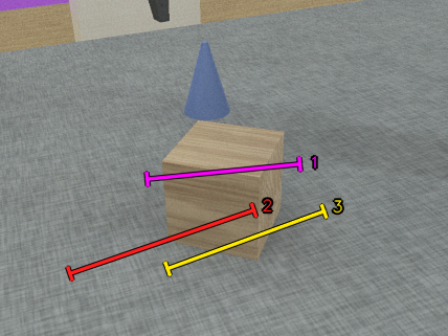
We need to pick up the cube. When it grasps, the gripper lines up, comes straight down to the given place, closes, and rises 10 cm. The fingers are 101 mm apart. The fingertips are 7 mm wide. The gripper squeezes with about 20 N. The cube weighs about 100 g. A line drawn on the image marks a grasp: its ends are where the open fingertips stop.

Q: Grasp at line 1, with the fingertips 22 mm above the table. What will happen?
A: It slips out as the fingers close.
